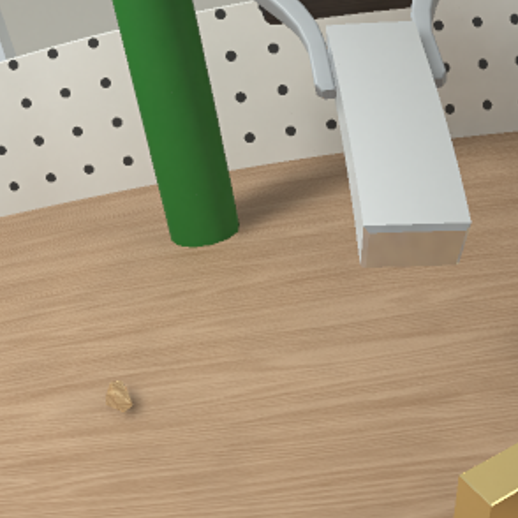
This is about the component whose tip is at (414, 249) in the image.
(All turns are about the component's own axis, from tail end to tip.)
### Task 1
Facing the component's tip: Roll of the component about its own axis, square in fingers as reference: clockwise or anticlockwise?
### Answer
clockwise
